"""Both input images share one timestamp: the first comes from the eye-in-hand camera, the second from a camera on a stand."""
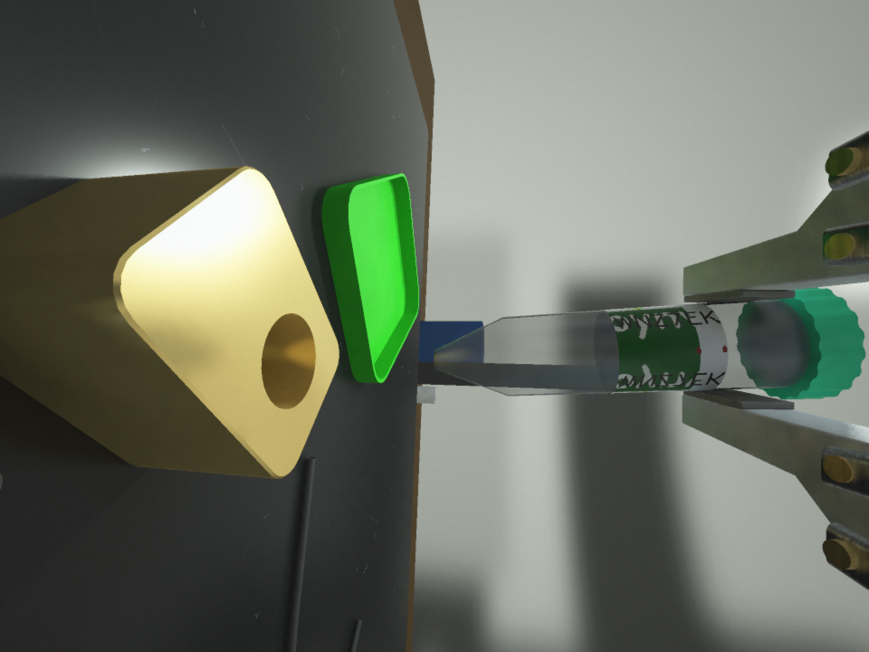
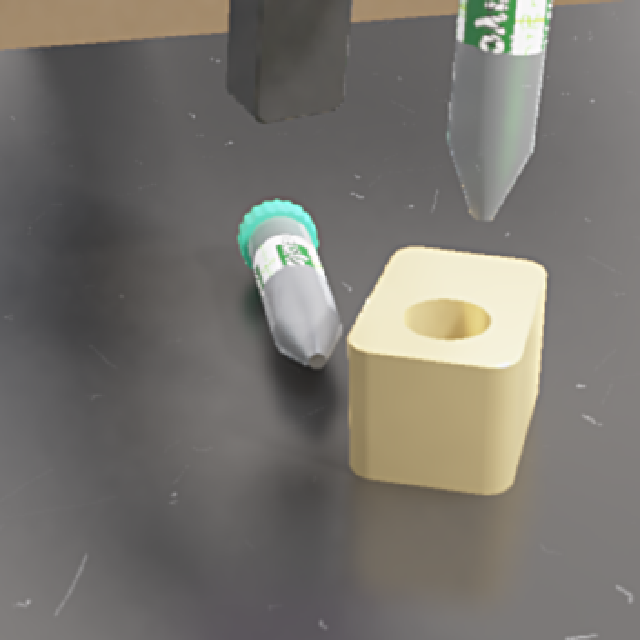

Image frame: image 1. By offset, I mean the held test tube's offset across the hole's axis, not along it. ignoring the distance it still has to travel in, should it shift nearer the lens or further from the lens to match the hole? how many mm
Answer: nearer the lens, 16 mm

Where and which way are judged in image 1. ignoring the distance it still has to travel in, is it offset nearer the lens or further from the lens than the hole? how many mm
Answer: further from the lens, 16 mm

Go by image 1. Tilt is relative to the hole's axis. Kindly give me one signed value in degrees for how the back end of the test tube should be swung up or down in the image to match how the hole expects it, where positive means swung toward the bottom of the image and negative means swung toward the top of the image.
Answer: +4°

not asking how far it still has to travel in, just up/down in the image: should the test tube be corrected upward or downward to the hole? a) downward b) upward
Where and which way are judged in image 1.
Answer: a
